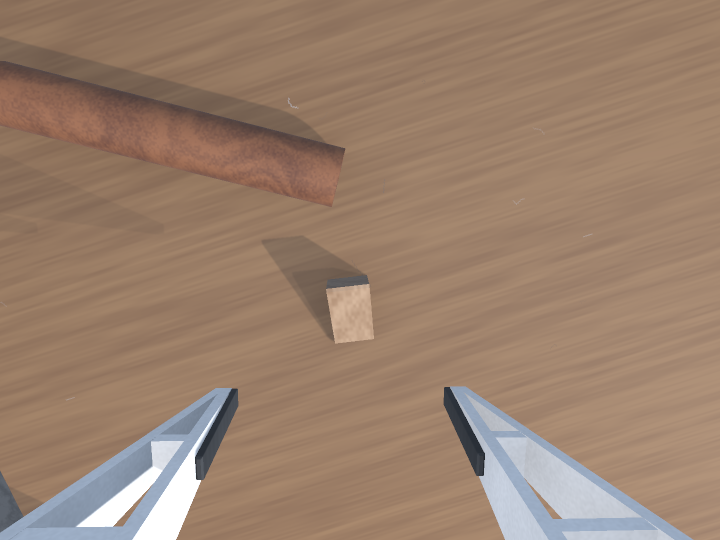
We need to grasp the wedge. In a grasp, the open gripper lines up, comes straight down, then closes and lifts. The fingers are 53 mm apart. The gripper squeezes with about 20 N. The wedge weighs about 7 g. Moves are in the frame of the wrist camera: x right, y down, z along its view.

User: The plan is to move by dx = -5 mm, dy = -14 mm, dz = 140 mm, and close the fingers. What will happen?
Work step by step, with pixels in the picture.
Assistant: Open fingertips: (294, 304) and (390, 304)
Their height above the table: 7 mm
Way in: clear.
The fingers overlap it by 12 mm from their tips.
Width at the pads: 22 mm
Once gripped, the pads press on it about 5° from head-on.
Weight: about 7 g
Center of mass: (350, 304), 1 mm horizontally from the middle of where it's gripped
The pads can hold that.
Answer: It's held firmly, and lifts cleanly.

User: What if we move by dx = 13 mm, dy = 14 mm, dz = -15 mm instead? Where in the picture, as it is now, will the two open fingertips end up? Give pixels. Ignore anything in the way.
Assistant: (280, 477) and (512, 474)

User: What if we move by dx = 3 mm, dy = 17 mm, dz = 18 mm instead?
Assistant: (264, 439) and (444, 437)

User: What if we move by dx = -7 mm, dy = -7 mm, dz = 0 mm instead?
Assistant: (209, 369) and (415, 368)

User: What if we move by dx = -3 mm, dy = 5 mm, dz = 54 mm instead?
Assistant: (268, 370) and (411, 370)
